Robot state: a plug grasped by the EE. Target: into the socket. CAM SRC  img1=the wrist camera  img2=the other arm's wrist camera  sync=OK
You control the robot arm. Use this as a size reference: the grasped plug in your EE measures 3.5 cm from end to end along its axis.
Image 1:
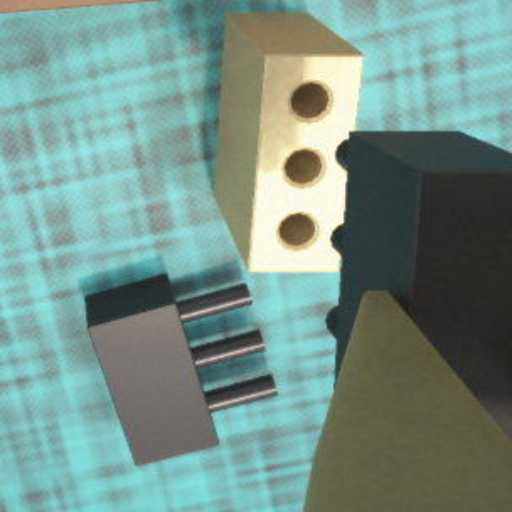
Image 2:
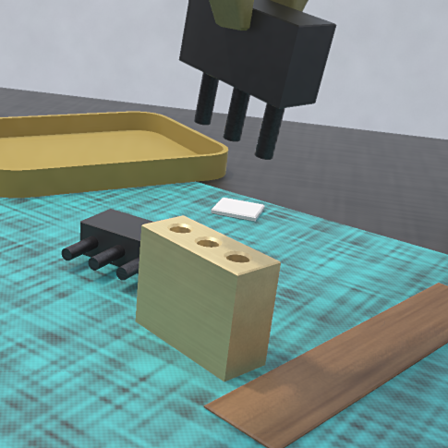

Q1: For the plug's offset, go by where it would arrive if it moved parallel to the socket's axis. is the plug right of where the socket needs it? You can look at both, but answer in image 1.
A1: no
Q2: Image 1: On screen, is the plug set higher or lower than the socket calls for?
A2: higher
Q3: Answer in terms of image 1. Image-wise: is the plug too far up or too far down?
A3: Too far up
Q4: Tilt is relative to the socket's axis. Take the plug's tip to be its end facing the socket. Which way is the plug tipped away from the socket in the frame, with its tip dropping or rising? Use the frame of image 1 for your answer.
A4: dropping
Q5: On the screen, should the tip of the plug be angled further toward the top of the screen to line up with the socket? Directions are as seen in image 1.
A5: Yes
